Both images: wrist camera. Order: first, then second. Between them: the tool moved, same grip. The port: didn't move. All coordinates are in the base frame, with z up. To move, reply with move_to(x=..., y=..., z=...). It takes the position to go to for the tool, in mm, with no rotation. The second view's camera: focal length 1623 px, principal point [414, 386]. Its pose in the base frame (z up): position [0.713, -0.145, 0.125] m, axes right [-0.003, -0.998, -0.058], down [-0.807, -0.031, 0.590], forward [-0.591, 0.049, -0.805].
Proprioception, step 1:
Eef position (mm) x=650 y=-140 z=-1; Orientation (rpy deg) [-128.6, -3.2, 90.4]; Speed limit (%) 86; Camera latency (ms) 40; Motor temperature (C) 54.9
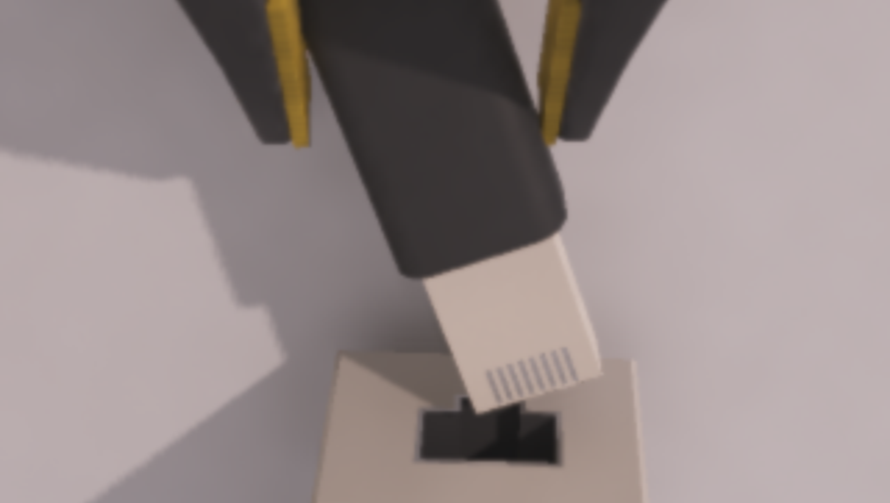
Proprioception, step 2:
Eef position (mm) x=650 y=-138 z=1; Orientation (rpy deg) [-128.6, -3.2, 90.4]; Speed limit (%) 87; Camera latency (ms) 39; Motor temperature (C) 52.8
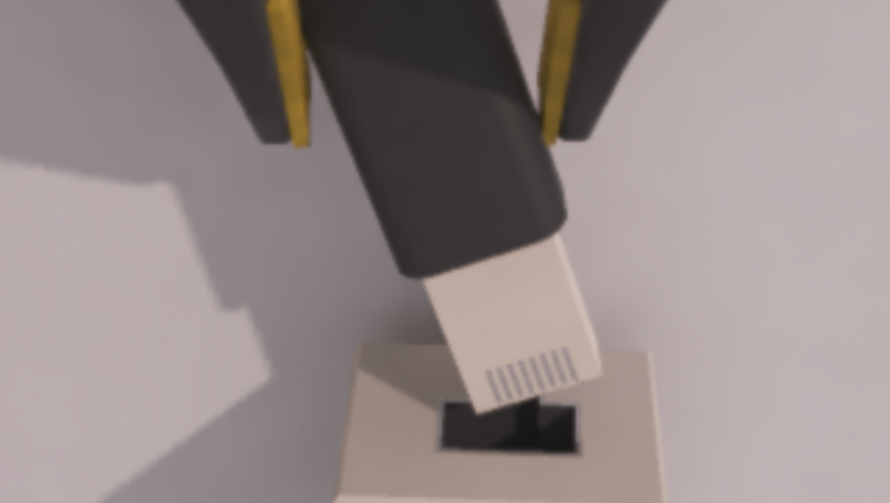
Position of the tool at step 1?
x=650 y=-140 z=-1
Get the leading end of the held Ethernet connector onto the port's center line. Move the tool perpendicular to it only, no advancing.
move_to(x=650, y=-136, z=3)
